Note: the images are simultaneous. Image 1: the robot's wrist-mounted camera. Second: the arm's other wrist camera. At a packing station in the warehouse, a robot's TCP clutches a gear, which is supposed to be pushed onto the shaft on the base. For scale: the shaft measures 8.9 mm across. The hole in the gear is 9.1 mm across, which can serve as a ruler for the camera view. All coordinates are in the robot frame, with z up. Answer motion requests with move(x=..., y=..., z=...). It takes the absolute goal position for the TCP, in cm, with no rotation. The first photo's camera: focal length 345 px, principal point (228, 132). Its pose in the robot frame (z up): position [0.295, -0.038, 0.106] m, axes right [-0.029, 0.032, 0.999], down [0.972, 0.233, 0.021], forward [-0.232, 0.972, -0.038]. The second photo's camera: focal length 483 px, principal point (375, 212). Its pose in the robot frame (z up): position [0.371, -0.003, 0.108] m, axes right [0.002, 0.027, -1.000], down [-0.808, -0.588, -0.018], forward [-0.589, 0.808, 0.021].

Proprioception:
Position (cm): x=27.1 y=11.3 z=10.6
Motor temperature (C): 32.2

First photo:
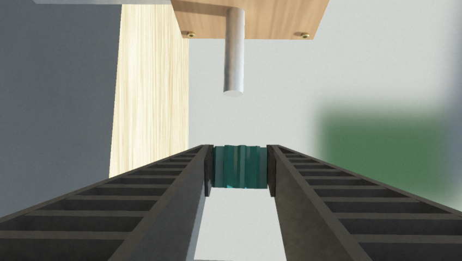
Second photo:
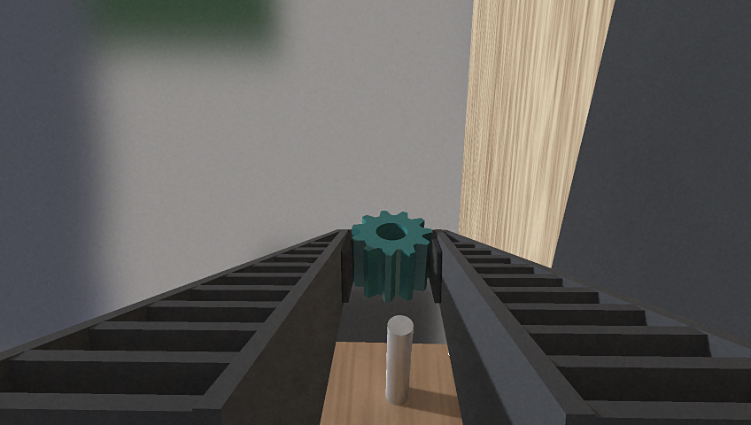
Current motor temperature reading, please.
32.2 C

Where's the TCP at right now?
x=27.1 y=11.3 z=10.6
